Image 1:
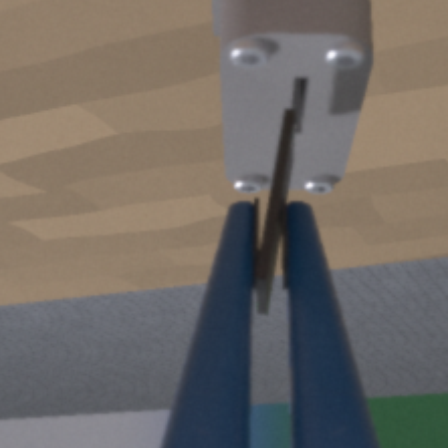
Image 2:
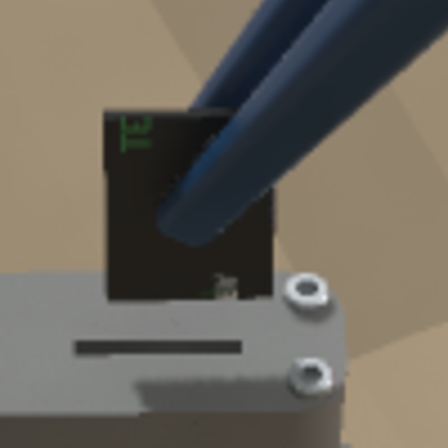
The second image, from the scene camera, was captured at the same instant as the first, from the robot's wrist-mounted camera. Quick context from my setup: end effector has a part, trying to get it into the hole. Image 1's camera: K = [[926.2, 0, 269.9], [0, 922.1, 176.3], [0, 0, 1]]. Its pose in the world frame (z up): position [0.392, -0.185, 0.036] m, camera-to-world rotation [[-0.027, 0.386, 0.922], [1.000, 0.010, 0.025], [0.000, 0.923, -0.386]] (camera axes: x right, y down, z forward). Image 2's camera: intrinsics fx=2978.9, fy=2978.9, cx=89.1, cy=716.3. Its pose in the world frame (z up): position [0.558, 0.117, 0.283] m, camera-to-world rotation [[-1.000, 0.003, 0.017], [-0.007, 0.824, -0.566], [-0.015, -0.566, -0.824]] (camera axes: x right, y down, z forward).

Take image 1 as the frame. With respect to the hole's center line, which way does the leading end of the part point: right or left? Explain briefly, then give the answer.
Leading end at (289,136)
30 mm back along its center line: (263,287)
If it were straight, that would be at (290,289)
The difference has a component of 27.1 px left
At about 5.63 px/mm, that's 27.1 / 5.63 = 4.8 mm
Its tail end leans asin(4.8 / 30) = 9° that way, so its leading end points right
So: right

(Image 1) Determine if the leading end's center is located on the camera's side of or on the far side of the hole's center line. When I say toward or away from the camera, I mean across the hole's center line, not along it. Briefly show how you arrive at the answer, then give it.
Image 1: leading end at (289,136), hole at (298,107)
Image 2: leading end at (189,297), hole at (158,347)
Let g be the gap along the axis, d the offset away from image 1's camera, and s the offset to the right in image 1
s ≈ -1.8 mm
In image 1 it looks 5.6 mm out along the axis: 0.89 g + 0.45 d = 5.6
In image 2 it looks 4.4 mm across the axis (right is positive): -1.0 d + 0.06 s = 4.4
Solving: g = 8.6 mm, d = -4.5 mm
So: camera's side

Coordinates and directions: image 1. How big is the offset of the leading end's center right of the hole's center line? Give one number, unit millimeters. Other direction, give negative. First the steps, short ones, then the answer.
Leading end at (289,136), hole at (298,107)
Gap along the axis ≈ 8.6 mm
Pushed straight in, it lands at (288,96)
Its miss has a component of 9.3 px left
Scale that way ≈ 5.11 px/mm
Offset = 9.3 / 5.11 = 1.8 mm
So: -1.8

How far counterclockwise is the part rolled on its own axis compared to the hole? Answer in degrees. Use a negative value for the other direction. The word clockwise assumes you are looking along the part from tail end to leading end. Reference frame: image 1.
2
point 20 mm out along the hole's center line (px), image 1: (299,201)
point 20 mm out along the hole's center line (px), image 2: (158,253)
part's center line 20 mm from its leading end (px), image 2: (189,183)
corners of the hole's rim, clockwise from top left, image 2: (74,340), (242,340), (242,354), (74,355)
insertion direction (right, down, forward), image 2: [0.02, 0.57, 0.82]
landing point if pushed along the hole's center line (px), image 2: (188,336)
